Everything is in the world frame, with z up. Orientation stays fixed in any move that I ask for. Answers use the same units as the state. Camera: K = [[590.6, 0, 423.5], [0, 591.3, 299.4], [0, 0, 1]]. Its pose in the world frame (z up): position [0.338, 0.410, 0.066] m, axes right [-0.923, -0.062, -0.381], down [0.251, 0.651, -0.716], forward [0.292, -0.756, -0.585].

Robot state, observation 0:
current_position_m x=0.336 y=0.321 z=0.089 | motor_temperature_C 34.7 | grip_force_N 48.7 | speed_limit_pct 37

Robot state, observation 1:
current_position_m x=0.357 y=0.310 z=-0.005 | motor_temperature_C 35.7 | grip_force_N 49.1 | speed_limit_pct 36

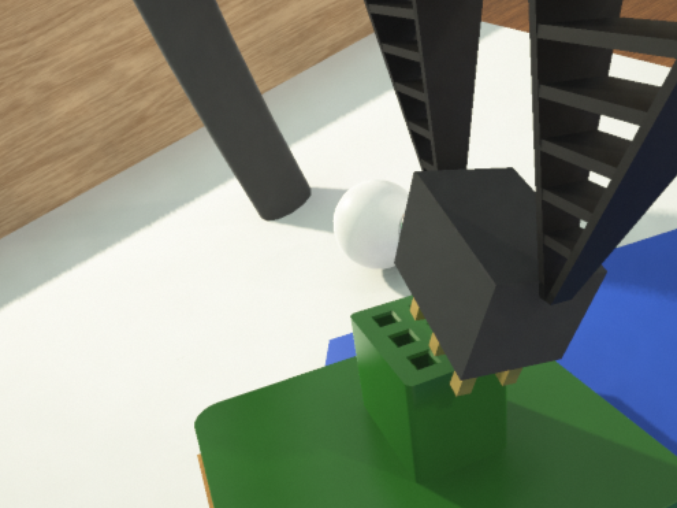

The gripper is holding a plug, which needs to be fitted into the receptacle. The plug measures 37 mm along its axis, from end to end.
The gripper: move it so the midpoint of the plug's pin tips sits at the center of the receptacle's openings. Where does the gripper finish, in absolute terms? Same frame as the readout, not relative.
x=0.371 y=0.293 z=-0.013

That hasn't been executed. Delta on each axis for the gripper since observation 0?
x=0.021 y=-0.011 z=-0.094

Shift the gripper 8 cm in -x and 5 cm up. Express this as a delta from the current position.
x=-0.080 y=0.000 z=0.050
